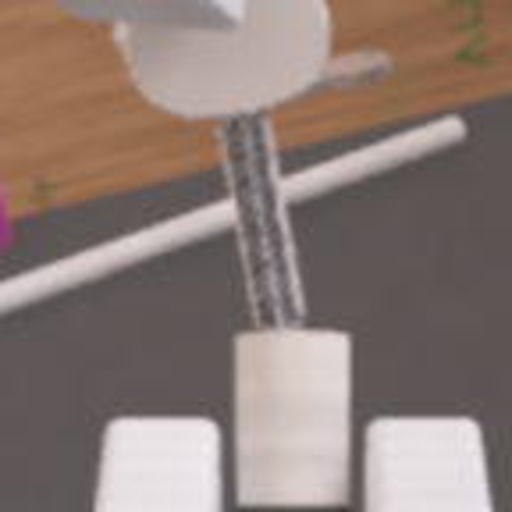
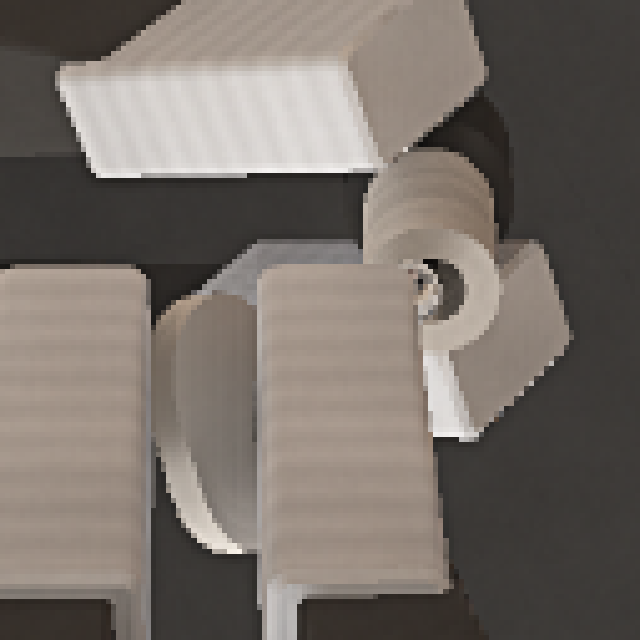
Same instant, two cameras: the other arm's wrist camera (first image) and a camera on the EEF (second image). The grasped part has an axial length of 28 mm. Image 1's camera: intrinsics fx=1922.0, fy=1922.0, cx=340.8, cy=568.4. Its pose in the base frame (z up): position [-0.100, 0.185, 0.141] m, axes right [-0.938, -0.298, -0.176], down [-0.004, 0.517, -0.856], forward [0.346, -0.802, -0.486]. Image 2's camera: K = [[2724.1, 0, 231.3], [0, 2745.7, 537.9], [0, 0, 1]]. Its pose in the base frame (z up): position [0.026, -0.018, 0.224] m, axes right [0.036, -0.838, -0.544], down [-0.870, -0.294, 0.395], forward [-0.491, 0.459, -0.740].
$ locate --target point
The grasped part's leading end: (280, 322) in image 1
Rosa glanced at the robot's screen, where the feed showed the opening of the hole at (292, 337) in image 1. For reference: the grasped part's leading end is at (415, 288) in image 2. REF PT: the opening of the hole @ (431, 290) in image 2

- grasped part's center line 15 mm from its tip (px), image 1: (245, 136)
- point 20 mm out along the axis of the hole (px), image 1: (291, 81)
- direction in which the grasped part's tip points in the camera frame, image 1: [0.16, 0.86, 0.48]
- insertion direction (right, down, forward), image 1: [0.00, 1.00, 0.02]
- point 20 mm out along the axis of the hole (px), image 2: (435, 436)
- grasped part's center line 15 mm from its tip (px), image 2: (291, 376)
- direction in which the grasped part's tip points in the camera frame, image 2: [0.54, -0.41, 0.74]
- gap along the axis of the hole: 1 mm
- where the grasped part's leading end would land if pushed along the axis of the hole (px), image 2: (415, 281)
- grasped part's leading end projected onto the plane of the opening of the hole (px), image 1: (280, 336)

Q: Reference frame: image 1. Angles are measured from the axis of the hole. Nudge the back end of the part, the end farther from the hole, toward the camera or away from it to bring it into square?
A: Away from it

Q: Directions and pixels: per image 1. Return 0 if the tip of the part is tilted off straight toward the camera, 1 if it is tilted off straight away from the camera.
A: 1

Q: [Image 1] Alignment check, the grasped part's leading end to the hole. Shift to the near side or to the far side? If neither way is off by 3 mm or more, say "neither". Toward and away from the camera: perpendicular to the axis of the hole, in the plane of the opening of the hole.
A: neither

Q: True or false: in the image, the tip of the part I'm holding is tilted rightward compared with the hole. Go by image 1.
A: True

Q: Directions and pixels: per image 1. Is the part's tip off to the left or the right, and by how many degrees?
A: The right, 10°
